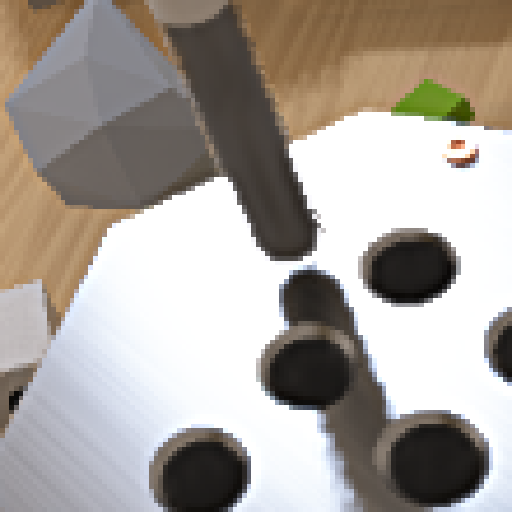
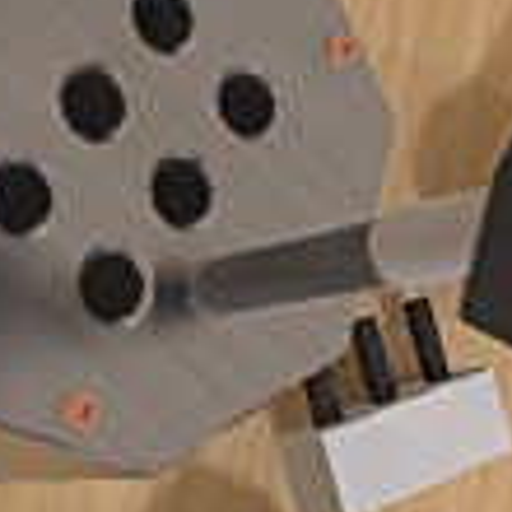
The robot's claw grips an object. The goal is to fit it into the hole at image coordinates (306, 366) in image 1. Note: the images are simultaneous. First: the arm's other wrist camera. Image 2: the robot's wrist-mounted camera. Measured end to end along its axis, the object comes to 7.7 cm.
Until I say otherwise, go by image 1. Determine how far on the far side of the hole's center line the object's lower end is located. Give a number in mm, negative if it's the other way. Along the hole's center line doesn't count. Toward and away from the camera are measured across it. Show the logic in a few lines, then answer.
Image 1: tip at [290, 245], hole at [306, 366]
Image 2: tip at [213, 288], hole at [186, 190]
Let g be the gap along the axis, d the offset away from image 1's camera, and s the offset to the right in image 1
s ≈ 3.3 mm
In image 1 it looks 12.0 mm out along the axis: 0.61 g + 0.79 d - 0.01 s = 12.0
In image 2 it looks 12.5 mm across the axis (down is positive): 1.0 d + 0.04 s = 12.5
Solving: g = 3.7 mm, d = 12.4 mm
=> 12.4
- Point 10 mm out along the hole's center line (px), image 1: [281, 305]
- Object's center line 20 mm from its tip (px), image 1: [240, 119]
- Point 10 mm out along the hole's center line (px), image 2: [228, 177]
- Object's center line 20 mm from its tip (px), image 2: [304, 269]
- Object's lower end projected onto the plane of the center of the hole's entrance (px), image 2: [198, 291]
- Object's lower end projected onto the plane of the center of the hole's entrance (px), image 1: [299, 266]
